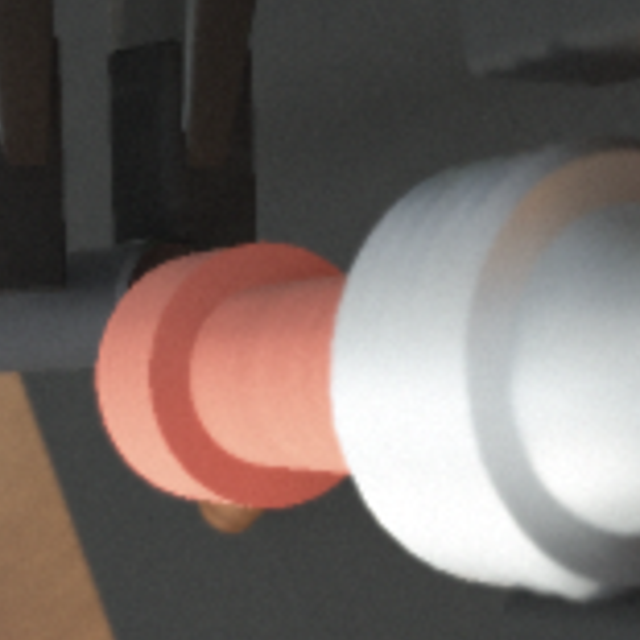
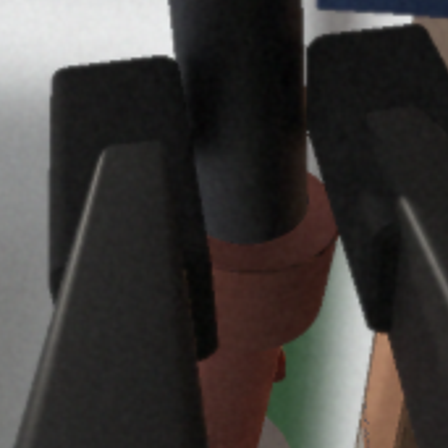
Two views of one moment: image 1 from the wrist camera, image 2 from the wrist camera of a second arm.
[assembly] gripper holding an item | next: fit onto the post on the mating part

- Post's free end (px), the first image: [174, 298]
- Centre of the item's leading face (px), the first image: [210, 376]
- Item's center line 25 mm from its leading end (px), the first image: [361, 373]
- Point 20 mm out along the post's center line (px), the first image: [321, 280]
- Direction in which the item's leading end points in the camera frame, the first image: [-0.30, 0.01, 0.95]
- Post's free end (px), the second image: [249, 211]
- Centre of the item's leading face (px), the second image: [242, 204]
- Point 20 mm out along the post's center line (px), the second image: [258, 356]
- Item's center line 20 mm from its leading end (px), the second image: [220, 341]
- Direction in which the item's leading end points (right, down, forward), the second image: [0.07, -0.87, -0.48]
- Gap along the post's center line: 4.6 mm
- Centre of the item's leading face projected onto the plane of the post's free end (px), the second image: [240, 168]
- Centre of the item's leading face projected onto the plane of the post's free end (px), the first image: [180, 377]

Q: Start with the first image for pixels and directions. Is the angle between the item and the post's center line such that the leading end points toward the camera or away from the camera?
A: Away

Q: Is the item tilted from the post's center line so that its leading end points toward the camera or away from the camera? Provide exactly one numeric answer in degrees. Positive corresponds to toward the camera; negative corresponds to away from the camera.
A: -10

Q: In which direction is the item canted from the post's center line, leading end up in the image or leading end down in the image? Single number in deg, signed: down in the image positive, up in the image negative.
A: 0

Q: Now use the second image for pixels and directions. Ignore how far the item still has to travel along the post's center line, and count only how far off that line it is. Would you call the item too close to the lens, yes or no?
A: No
